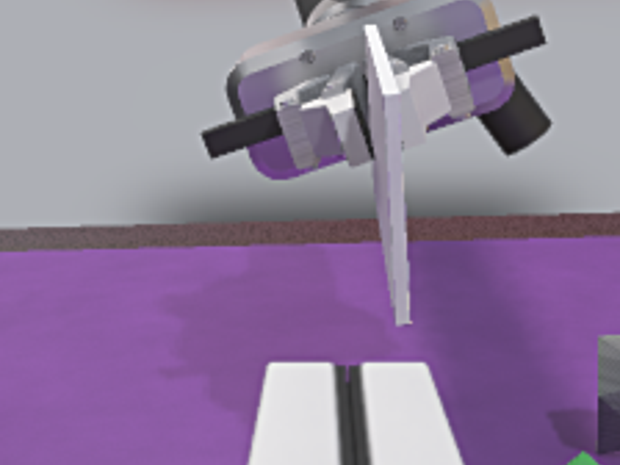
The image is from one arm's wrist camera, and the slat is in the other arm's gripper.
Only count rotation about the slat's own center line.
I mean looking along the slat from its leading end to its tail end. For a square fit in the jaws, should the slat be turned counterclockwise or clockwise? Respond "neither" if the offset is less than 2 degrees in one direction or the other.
counterclockwise

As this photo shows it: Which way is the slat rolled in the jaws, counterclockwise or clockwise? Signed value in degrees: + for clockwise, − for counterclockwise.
16
